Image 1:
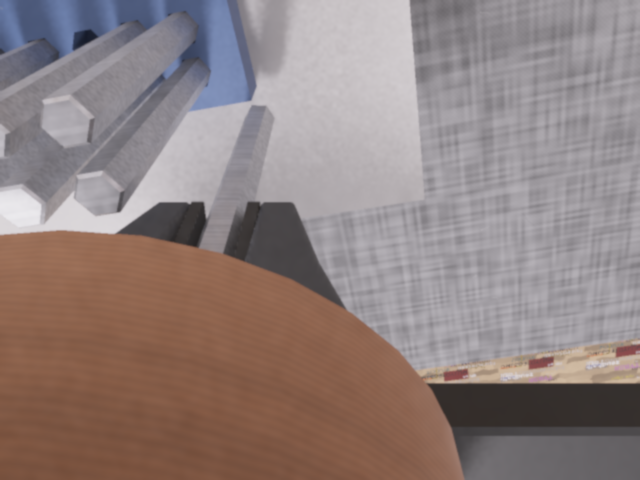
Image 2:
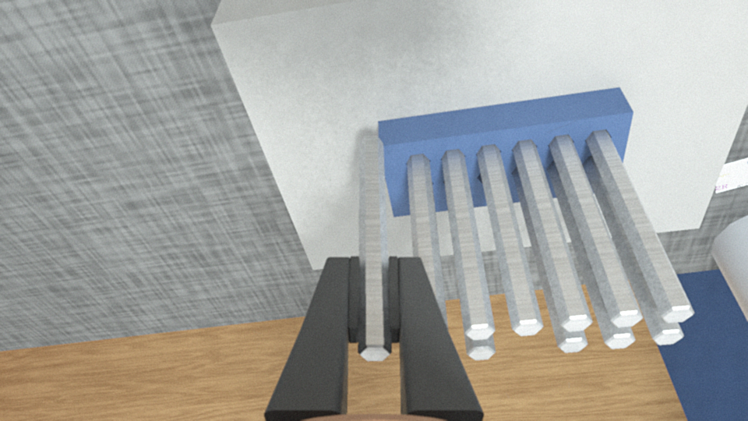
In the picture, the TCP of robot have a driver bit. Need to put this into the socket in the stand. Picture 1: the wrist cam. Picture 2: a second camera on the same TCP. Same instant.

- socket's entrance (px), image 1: (88,46)
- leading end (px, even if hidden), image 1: (260,117)
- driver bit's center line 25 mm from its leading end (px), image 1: (247,158)
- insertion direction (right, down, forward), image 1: [0.00, -0.53, 0.85]
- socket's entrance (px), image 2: (489,176)
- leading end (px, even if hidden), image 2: (371,143)
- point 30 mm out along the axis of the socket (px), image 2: (503,242)
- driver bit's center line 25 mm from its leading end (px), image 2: (372,196)
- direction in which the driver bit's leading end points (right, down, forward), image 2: [-0.01, -0.70, 0.71]
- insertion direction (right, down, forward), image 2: [0.00, -0.72, 0.69]
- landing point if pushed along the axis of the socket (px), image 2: (371,138)
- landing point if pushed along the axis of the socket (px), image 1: (260,114)
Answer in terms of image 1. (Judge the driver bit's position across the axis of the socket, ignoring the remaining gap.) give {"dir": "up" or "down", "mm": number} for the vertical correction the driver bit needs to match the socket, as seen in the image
{"dir": "up", "mm": 17}
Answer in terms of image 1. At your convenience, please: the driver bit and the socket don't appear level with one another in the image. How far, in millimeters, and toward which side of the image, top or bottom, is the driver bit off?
Toward the bottom, 17 mm
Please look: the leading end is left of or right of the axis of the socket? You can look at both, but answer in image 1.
right
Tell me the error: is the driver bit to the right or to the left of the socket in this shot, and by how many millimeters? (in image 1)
To the right, 41 millimeters
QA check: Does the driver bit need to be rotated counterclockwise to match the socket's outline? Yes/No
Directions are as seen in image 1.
Yes
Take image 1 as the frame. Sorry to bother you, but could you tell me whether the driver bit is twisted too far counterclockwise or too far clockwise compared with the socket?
Clockwise
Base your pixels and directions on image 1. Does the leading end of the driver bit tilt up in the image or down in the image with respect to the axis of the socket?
up
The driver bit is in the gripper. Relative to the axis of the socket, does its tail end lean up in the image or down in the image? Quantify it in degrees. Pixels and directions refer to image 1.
2 deg down
